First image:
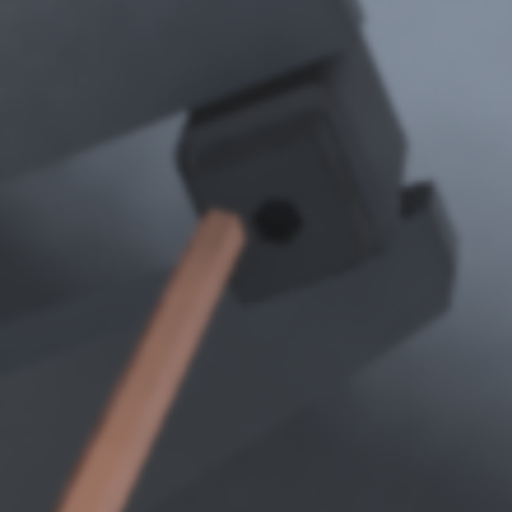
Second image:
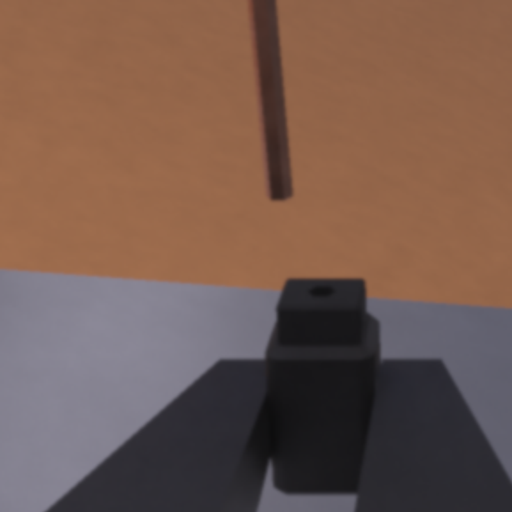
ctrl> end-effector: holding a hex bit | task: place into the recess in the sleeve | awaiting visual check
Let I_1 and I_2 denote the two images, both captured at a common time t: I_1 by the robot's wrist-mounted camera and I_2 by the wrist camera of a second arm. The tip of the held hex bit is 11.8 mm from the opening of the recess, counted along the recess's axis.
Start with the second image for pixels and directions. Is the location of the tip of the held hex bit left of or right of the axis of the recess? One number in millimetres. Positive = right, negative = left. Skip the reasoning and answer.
-4
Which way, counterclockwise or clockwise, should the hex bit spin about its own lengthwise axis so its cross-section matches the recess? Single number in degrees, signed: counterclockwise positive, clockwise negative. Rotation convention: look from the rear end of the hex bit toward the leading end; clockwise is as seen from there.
3
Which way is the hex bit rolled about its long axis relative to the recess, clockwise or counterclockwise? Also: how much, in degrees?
clockwise, 3°
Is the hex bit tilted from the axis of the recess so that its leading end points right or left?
right
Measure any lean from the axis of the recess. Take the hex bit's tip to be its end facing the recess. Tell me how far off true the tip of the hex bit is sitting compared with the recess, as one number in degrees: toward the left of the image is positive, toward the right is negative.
-2°
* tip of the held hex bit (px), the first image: (220, 231)
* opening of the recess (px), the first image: (277, 221)
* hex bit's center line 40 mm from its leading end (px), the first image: (96, 490)
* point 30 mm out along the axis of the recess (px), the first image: (232, 398)
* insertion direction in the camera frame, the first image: [0.05, -0.34, 0.94]
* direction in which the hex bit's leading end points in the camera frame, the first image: [0.11, -0.32, 0.94]
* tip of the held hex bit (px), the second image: (279, 197)
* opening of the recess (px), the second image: (321, 291)
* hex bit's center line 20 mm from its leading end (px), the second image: (263, 22)
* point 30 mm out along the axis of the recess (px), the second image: (311, 34)
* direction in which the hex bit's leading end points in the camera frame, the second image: [0.03, 0.92, 0.38]
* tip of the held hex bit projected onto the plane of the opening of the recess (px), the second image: (285, 294)
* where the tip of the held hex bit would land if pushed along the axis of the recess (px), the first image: (238, 170)
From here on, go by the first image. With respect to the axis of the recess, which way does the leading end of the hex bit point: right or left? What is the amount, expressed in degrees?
right, 3°
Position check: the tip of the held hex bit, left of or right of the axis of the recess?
left
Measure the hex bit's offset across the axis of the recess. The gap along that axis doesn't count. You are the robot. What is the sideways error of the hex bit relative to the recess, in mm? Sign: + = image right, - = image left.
-3 mm
